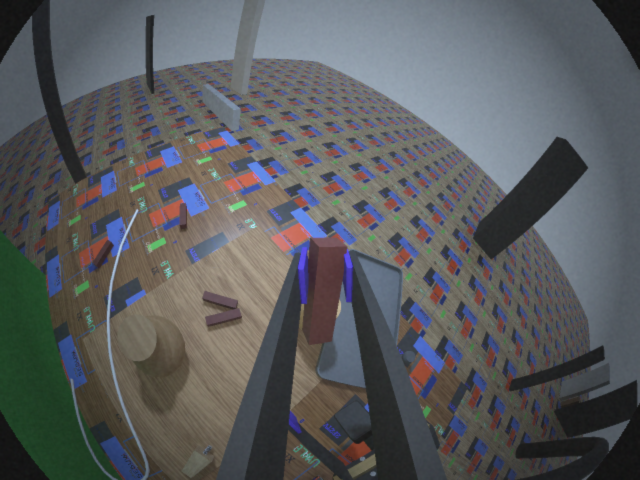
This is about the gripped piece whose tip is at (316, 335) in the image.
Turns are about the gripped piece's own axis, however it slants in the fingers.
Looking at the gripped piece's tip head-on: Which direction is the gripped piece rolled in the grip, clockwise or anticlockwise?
clockwise

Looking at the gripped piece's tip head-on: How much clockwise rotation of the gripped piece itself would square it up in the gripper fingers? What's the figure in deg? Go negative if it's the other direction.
-20

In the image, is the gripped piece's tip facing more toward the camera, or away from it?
away

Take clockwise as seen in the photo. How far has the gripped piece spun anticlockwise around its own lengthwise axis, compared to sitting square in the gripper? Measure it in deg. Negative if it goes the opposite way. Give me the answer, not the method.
20

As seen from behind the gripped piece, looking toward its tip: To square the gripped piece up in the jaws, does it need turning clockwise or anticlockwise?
clockwise
